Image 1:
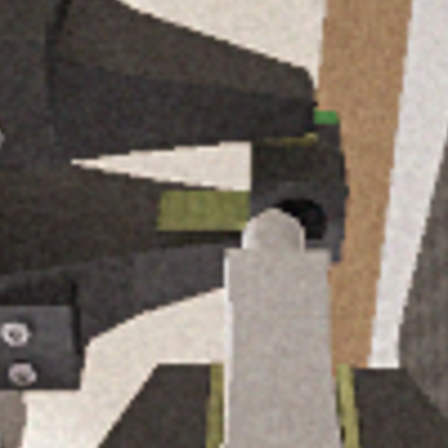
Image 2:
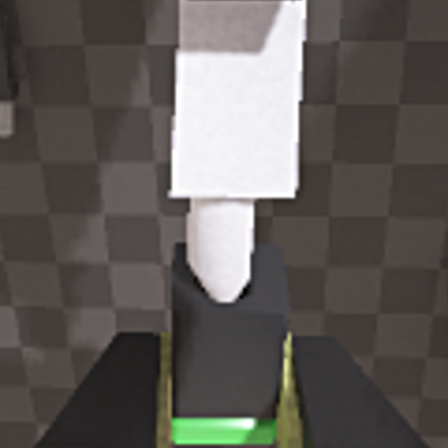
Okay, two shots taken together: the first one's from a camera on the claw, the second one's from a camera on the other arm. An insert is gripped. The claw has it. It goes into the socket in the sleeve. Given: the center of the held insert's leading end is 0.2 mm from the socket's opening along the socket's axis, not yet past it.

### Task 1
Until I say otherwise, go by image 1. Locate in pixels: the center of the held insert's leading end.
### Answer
(273, 220)
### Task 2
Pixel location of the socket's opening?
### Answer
(296, 224)
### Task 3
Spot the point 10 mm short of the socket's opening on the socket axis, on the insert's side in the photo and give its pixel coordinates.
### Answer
(299, 263)
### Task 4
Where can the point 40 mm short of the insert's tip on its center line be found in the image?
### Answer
(278, 408)
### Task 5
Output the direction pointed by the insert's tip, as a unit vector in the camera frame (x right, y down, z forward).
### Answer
[0.01, -0.64, 0.77]
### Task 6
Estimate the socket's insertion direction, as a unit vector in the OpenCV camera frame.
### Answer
[0.01, -0.64, 0.77]
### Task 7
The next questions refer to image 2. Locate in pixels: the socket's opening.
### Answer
(229, 275)
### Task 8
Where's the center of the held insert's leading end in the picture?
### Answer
(224, 292)
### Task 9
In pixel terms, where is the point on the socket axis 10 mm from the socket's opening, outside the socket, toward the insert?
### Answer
(233, 205)
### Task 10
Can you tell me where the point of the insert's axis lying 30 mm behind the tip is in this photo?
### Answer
(237, 42)
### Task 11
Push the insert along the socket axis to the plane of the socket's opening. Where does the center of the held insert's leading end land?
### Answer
(224, 293)
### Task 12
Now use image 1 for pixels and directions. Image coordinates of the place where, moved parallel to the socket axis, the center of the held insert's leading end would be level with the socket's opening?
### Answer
(273, 219)
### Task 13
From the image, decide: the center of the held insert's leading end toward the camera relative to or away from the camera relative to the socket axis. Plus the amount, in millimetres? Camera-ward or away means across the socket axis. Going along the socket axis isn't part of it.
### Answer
Toward, 0.9 mm
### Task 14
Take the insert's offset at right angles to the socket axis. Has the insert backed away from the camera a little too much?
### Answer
No
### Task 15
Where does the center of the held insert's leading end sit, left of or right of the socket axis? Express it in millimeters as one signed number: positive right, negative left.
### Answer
-3.3
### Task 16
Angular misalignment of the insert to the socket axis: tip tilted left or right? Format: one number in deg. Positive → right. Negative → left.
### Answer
0
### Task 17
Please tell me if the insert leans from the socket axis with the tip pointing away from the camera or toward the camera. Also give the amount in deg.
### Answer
0°
